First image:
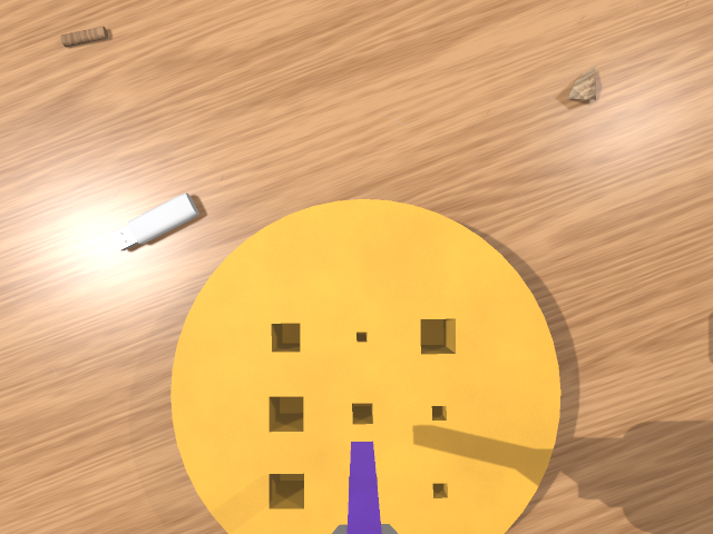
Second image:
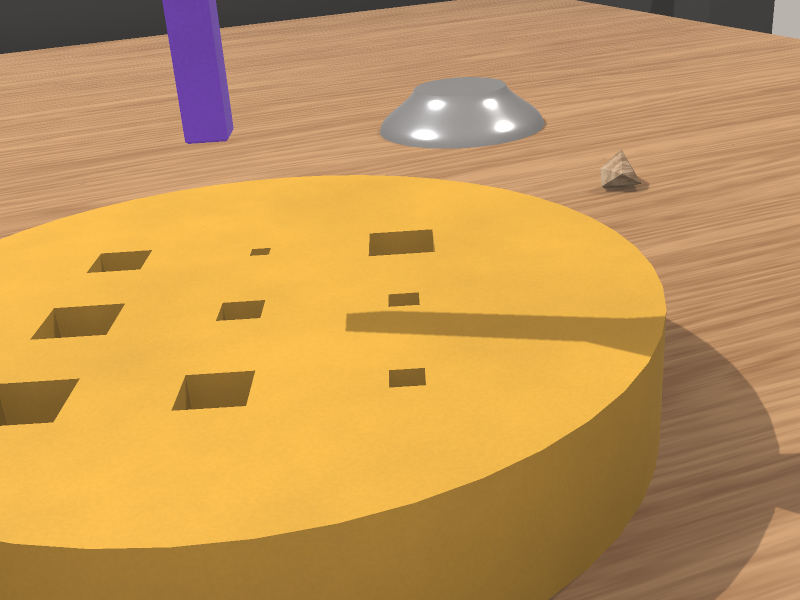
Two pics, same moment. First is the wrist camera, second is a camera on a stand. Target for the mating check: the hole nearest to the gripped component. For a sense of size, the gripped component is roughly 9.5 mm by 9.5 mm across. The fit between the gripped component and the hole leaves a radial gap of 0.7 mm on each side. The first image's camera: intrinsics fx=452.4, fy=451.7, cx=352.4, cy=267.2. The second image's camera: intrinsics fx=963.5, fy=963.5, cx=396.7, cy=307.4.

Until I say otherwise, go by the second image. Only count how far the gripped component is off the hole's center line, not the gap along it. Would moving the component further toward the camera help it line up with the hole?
No
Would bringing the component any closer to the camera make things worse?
Yes
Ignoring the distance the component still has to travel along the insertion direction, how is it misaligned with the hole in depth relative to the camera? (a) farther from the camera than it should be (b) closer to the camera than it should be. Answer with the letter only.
b
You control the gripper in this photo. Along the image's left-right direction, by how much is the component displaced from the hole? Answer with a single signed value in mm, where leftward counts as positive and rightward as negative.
+1.2 mm
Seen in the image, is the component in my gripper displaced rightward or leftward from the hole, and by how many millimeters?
Leftward, 1.2 mm
